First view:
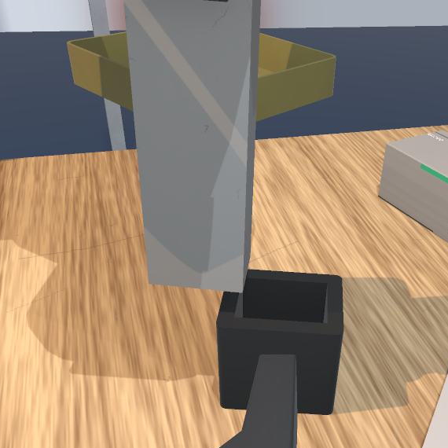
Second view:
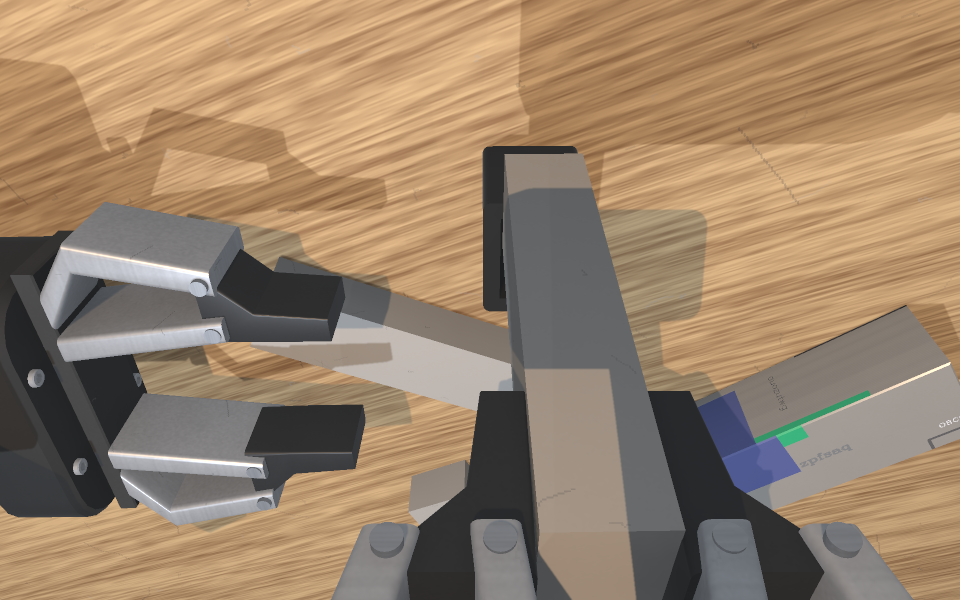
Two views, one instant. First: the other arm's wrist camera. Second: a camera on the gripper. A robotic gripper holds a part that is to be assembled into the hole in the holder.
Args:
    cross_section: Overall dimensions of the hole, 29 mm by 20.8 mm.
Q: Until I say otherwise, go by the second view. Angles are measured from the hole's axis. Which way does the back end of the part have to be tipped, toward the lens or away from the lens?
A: Toward the lens

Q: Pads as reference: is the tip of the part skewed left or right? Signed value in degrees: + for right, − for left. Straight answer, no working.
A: -1.0

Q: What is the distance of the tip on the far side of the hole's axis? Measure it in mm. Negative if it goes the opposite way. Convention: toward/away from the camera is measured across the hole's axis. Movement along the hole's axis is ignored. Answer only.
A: -26

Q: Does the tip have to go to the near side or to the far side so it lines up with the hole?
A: far side

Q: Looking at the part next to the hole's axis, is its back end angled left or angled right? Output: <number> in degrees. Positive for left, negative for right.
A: -0.7
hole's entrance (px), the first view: (282, 299)
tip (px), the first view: (201, 269)
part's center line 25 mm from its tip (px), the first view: (200, 198)
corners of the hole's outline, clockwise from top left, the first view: (242, 277), (327, 283), (327, 323), (234, 317)
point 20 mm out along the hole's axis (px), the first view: (285, 248)
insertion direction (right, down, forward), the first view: [-0.06, 0.80, 0.60]
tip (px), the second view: (540, 201)
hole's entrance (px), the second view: (534, 260)
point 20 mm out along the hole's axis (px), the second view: (539, 300)
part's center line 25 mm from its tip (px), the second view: (549, 256)
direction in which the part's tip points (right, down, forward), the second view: [-0.02, -0.64, 0.77]
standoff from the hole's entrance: 10 mm
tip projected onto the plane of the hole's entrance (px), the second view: (538, 183)
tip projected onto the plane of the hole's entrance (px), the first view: (203, 294)

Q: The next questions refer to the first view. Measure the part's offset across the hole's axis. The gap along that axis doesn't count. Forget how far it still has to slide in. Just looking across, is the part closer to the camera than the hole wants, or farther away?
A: farther away
